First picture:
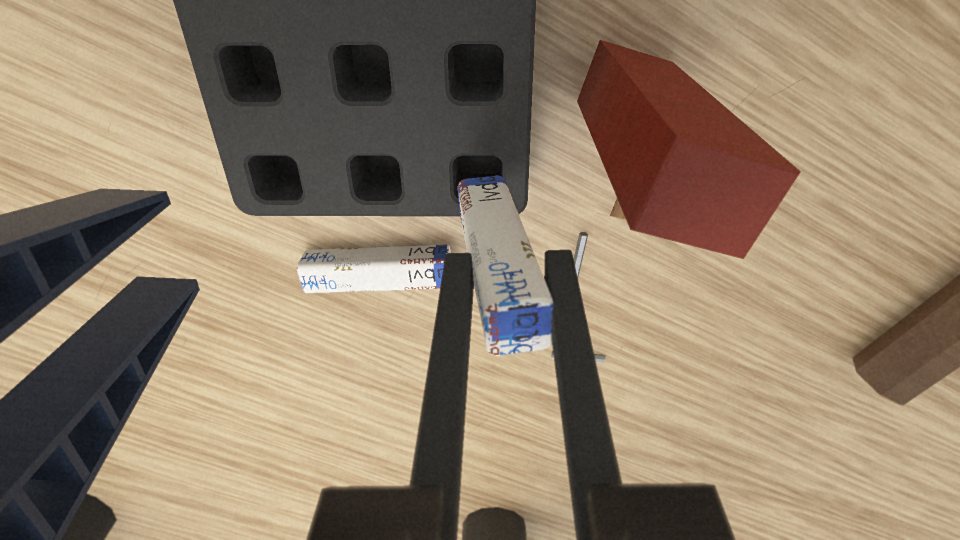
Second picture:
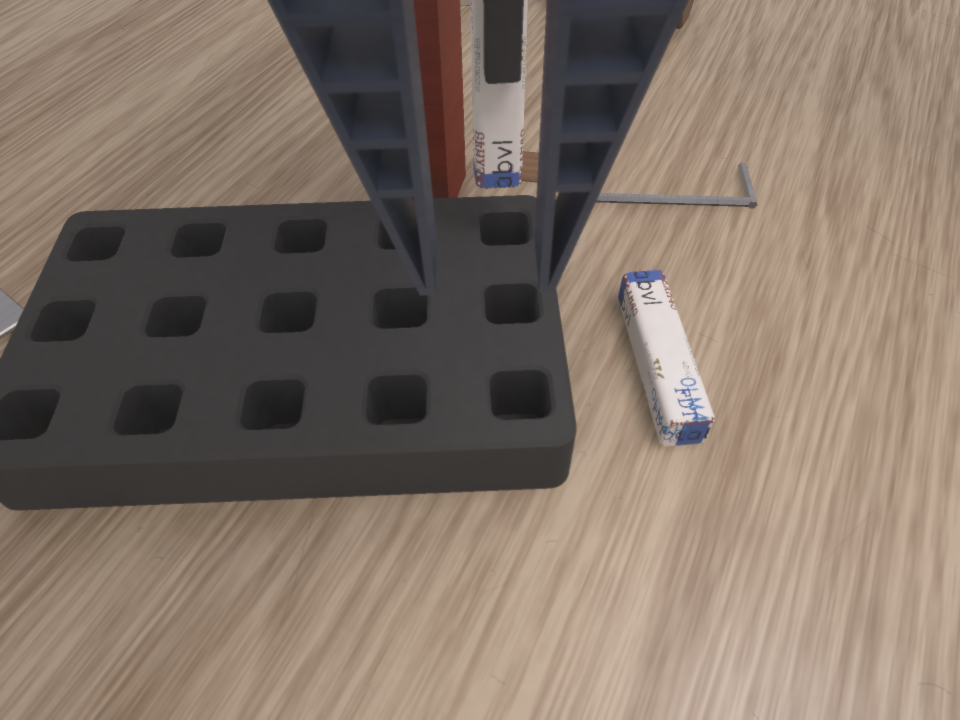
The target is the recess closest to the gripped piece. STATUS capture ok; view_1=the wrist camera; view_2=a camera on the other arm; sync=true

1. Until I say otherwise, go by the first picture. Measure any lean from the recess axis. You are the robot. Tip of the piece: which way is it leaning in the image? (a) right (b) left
b
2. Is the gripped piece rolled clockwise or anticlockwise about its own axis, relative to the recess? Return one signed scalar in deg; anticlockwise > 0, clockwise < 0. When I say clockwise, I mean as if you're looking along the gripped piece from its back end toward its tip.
2
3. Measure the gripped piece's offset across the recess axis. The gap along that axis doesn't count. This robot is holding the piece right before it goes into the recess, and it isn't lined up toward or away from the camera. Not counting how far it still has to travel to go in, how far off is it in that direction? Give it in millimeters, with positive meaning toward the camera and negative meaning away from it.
+2.8 mm
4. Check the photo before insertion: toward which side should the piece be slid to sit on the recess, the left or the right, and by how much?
The left, 2.0 mm
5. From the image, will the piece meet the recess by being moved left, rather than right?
Yes
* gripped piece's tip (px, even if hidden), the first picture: (482, 198)
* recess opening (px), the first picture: (477, 180)
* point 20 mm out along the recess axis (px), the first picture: (475, 206)
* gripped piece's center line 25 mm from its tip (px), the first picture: (493, 237)
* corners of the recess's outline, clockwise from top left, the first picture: (451, 156), (502, 156), (502, 202), (453, 202)
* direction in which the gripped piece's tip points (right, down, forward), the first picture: [-0.13, -0.55, 0.82]
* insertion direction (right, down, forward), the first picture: [0.03, -0.55, 0.83]
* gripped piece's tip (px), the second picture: (497, 177)
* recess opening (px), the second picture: (504, 226)
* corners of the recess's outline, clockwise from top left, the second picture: (478, 210), (527, 208), (531, 242), (481, 243)
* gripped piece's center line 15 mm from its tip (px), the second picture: (497, 136)
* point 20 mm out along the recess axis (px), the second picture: (505, 180)
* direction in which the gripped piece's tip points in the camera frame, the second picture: [0.02, 0.73, 0.68]
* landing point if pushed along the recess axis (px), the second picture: (496, 222)
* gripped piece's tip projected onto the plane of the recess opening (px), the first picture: (483, 173)
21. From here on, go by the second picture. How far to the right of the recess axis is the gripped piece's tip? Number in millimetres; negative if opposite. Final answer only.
-2.8
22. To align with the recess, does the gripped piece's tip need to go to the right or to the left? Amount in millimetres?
2.8 mm right
